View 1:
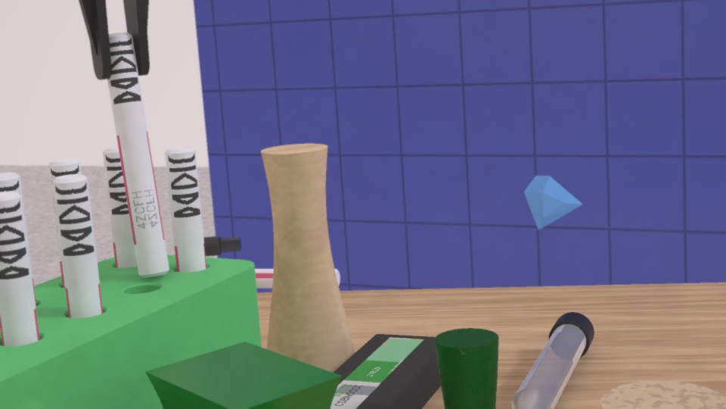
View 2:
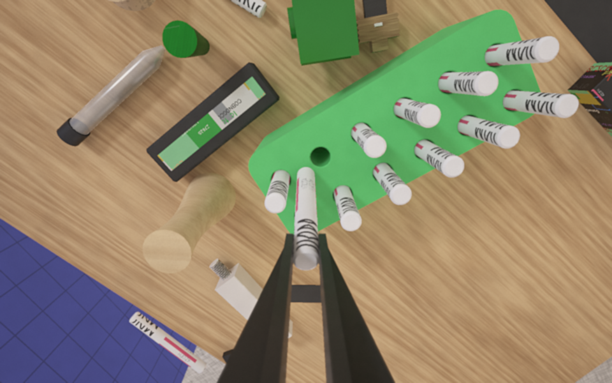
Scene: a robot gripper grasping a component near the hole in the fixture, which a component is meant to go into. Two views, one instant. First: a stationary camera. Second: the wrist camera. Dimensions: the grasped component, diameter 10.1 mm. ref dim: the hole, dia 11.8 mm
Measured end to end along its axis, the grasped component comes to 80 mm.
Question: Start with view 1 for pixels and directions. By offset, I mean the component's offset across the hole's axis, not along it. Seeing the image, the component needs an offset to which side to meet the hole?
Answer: The left

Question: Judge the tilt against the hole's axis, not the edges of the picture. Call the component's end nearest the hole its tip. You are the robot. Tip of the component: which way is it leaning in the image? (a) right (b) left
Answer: a

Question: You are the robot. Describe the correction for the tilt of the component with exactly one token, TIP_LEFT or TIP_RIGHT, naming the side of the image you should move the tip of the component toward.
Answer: TIP_LEFT

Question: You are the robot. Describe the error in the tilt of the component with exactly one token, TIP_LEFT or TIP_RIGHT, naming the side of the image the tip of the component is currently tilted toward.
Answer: TIP_RIGHT

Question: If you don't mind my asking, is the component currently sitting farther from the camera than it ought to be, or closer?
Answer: farther

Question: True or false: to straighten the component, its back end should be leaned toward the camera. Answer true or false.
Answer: true

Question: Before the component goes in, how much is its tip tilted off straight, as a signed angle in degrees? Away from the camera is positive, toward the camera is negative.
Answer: -8°
